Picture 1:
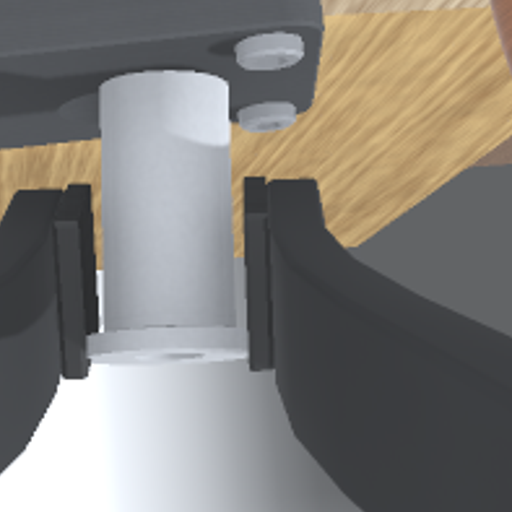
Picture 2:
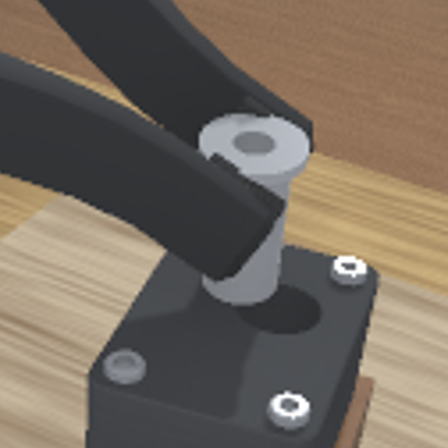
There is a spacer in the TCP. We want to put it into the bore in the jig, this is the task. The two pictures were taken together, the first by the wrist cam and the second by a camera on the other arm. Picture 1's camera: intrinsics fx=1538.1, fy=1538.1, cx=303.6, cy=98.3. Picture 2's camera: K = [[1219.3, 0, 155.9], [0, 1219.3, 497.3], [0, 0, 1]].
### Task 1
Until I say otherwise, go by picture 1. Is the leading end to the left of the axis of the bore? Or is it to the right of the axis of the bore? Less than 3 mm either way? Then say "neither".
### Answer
right
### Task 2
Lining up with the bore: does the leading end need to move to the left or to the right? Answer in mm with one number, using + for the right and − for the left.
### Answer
-4
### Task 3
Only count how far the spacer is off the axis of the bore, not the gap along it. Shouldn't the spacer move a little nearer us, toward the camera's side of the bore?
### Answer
No
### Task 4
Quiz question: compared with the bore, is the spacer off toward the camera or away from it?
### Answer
Toward it
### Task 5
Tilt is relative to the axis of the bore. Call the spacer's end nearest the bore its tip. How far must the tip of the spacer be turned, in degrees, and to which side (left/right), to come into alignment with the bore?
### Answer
4 degrees, left
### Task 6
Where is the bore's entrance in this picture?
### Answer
[127, 106]
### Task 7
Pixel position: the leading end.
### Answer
[164, 87]
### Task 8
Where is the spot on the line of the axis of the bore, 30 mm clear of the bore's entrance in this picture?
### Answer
[155, 385]
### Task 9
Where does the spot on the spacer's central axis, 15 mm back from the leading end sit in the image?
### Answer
[167, 232]
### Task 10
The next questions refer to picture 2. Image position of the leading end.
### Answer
[239, 280]
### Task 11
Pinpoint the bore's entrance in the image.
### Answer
[278, 308]
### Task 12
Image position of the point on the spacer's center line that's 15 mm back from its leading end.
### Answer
[247, 208]
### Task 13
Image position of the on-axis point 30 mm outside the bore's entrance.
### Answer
[304, 149]
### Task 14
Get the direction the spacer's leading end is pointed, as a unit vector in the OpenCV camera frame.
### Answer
[-0.03, 0.66, 0.75]
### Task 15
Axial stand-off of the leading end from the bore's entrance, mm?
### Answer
1 mm
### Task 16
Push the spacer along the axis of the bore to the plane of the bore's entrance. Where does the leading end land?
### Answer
[239, 283]
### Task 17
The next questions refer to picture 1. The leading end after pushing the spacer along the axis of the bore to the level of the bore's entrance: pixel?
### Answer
[163, 81]
